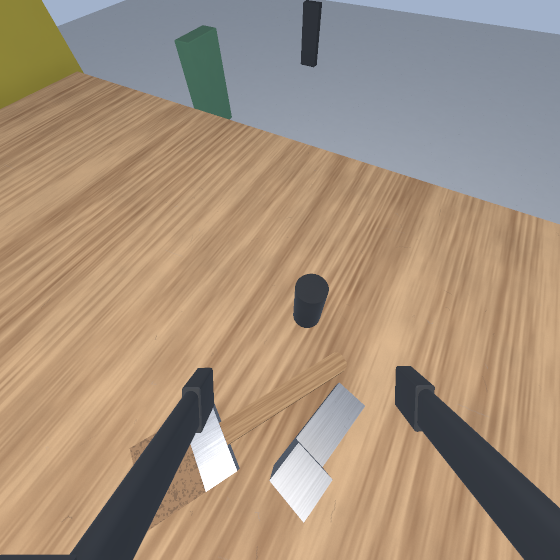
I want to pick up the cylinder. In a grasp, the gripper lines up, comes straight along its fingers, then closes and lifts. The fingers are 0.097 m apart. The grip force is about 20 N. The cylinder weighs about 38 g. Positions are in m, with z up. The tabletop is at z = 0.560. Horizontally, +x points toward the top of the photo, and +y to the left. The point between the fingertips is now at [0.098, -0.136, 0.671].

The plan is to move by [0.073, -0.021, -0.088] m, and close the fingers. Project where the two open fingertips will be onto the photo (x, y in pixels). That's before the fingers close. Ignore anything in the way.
[266, 318] and [365, 317]

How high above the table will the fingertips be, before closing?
0.023 m

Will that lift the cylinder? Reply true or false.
true
